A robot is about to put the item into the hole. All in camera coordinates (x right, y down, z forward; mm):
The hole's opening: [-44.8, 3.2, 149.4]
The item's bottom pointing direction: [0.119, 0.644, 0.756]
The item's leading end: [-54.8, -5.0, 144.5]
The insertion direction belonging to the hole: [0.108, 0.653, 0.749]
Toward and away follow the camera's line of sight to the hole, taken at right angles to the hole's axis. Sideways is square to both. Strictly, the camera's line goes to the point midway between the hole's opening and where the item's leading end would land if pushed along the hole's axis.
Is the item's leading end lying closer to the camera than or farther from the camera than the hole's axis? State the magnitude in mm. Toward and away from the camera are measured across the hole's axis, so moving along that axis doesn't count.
farther, 7.4 mm

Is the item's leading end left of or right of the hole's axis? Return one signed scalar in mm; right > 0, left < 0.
-5.9

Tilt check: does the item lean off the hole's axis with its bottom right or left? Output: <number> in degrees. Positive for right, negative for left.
1

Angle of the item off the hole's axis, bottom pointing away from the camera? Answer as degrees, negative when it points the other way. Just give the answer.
0
